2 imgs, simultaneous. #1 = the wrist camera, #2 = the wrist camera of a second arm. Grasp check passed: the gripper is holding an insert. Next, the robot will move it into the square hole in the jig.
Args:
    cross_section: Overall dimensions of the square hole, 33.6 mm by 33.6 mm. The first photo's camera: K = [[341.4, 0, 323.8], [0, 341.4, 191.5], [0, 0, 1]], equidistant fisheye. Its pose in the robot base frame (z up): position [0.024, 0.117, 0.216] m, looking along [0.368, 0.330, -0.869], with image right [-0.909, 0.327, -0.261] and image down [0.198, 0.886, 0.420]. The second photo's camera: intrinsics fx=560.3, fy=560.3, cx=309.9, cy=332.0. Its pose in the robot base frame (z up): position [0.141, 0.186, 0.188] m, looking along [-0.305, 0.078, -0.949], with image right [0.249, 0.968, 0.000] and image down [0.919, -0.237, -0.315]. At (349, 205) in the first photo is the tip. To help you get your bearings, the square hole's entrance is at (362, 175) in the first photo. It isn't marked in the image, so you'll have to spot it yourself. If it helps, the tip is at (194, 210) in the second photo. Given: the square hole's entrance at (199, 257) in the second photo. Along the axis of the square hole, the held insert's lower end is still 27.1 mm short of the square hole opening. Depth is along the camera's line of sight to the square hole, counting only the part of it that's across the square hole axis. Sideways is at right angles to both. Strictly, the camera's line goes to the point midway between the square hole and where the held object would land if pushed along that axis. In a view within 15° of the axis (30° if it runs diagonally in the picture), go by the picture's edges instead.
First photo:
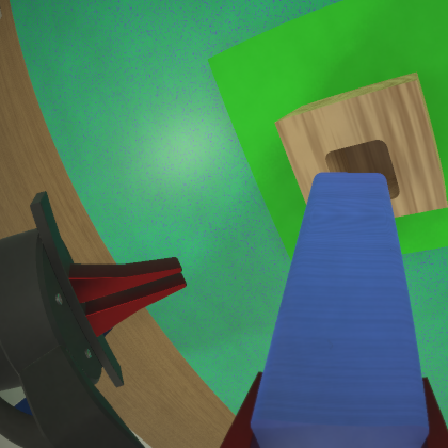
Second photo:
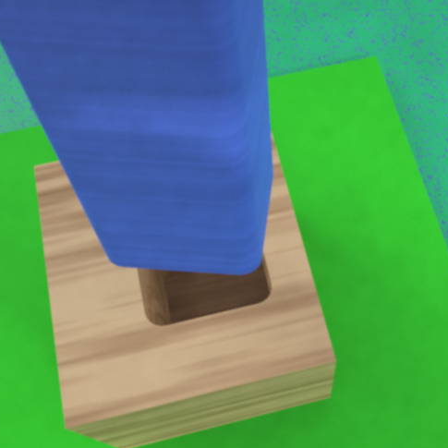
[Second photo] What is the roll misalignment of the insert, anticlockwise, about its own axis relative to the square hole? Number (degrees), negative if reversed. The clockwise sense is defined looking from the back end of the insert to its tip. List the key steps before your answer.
Across its tip, its midline runs from (120, 205) to (267, 215)
Matched to the square hole, that would run from (119, 224) to (266, 196)
So it's rolled about 19° clockwise
So: -19
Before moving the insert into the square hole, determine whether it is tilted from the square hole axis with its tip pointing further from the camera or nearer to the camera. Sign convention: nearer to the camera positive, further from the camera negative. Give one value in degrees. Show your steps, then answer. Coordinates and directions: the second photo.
If it were straight, the insert would be seen about 33° from end-on
It's seen about 42° from end-on
Its back end leans 42 - 33 = 9° further from the camera, so its tip points nearer to the camera
So: 9
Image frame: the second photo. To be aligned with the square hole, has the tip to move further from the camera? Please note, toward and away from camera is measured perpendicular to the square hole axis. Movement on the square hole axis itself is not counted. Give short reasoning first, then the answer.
The second photo: tip at (194, 210), square hole at (199, 257)
The first photo: tip at (349, 205), square hole at (362, 175)
Let g be the gap along the axis, d the offset away from the second photo's camera, and s the offset to the right in the second photo
s ≈ 2.9 mm
In the second photo it looks 9.9 mm out along the axis: 0.47 g + 0.88 d - 0.02 s = 9.9
In the first photo it looks 15.0 mm out along the axis: 0.41 g - 0.66 d + 0.63 s = 15.0
Solving: g = 27.1 mm, d = -3.1 mm
So: Yes
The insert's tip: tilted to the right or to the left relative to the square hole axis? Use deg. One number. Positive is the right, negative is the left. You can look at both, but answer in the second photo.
-5
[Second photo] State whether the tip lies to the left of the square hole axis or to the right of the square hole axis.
Right
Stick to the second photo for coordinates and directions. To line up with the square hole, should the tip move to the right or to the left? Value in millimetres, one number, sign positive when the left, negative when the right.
2.9
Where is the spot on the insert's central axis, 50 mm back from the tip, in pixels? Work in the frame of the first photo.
(347, 275)
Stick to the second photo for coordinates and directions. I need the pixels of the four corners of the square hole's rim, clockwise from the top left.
(128, 217), (247, 190), (275, 299), (147, 329)
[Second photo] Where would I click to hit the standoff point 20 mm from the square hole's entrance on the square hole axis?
(183, 219)
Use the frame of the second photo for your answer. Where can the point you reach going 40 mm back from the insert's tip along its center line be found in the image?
(151, 38)
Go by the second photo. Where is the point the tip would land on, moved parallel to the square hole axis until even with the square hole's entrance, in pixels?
(214, 263)
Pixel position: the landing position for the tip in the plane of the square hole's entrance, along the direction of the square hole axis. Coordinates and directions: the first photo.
(359, 182)
